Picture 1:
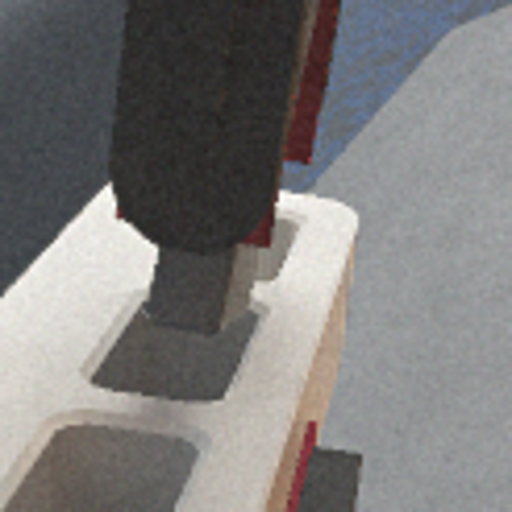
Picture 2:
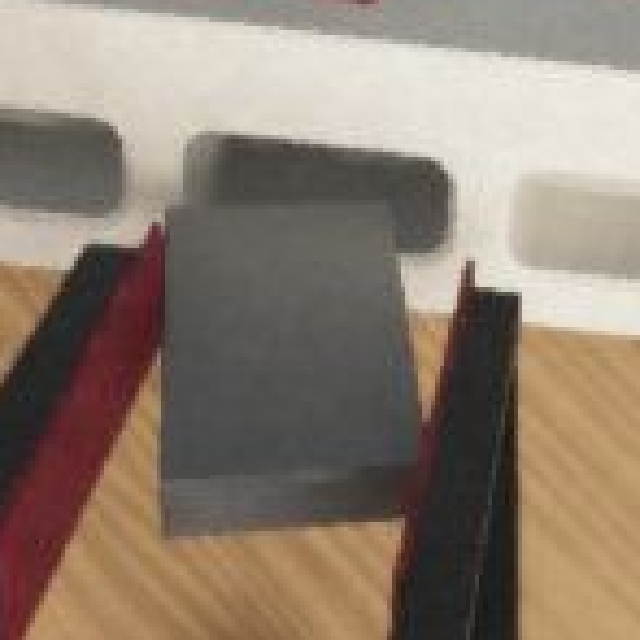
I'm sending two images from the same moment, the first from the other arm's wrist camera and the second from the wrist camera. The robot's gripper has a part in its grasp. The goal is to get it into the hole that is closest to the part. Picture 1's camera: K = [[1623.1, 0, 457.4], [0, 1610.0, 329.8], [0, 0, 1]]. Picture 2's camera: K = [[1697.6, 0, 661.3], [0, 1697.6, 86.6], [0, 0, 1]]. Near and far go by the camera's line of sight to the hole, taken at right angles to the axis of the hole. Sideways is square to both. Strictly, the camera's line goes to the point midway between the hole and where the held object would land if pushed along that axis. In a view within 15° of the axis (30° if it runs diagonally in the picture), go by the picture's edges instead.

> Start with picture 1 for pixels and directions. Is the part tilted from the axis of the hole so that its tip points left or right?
Left

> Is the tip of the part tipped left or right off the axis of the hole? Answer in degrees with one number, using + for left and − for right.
7

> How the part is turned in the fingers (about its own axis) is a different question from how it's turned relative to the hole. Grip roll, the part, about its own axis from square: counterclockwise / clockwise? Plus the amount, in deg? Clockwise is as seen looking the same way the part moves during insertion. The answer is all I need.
Clockwise, 1 degree

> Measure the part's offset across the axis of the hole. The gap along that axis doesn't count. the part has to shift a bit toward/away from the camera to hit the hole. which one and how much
away, 3.1 mm

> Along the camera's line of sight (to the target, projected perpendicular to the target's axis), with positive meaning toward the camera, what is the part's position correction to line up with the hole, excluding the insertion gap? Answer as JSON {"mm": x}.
{"mm": -3.1}

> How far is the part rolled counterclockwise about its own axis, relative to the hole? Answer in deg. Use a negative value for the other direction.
0

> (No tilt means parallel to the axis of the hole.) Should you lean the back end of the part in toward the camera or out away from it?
toward

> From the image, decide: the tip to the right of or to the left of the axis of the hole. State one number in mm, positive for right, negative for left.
1.3

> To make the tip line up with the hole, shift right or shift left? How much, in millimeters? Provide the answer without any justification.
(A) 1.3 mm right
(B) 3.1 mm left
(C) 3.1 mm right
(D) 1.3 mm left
D
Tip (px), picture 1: x=197, y=320
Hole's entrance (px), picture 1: x=181, y=338
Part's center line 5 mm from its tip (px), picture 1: x=209, y=267
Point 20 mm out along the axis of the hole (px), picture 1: x=200, y=131
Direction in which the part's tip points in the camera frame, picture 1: [-0.23, 0.97, 0.08]
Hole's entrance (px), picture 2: x=314, y=198
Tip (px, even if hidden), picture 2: x=279, y=226
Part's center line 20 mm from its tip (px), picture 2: x=288, y=361
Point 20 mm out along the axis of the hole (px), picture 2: x=267, y=311
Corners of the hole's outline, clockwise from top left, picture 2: x=180, y=131, x=451, y=163, x=443, y=263, x=181, y=232
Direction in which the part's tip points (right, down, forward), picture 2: [-0.22, -0.54, 0.81]
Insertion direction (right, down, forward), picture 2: [0.03, -0.45, 0.89]
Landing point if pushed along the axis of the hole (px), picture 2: x=286, y=210
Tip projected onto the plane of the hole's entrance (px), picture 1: x=194, y=351
